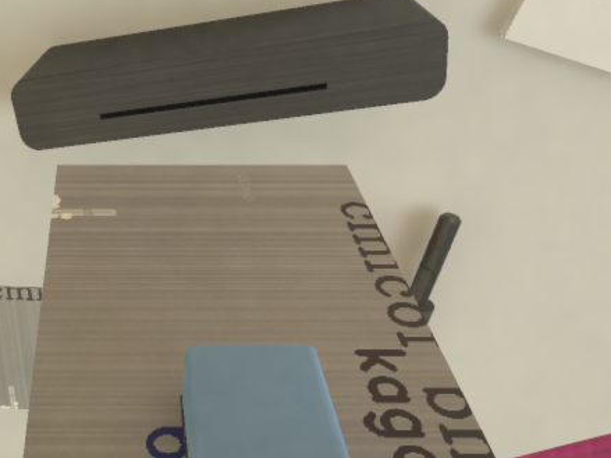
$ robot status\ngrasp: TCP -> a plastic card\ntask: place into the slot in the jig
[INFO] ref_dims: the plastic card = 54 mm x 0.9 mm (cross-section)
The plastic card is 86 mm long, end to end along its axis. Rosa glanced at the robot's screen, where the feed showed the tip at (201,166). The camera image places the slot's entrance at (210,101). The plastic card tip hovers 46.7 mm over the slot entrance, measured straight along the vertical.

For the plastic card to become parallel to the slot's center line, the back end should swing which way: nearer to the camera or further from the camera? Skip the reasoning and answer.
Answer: nearer

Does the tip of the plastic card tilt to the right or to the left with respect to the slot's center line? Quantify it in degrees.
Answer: left, 8°

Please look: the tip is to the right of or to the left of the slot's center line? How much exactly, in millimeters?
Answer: left, 0.6 mm

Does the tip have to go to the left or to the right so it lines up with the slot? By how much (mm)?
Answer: right, 0.6 mm

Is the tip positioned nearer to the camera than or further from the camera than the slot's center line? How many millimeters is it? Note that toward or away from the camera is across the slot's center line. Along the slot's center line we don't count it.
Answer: nearer, 1.2 mm

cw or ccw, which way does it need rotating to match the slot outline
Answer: ccw

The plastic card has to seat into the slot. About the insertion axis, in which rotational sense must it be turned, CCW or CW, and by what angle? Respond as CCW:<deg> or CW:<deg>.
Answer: CCW:11

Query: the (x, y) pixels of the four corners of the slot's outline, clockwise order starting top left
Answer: (102,113), (323,83), (323,89), (104,119)

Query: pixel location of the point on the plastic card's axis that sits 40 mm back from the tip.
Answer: (227,300)

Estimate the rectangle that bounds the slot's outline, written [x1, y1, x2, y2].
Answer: [102, 83, 323, 119]

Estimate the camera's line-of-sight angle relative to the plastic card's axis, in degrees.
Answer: 29°

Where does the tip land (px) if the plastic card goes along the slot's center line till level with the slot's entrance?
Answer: (208,96)

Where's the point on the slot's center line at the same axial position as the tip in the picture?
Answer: (204,173)
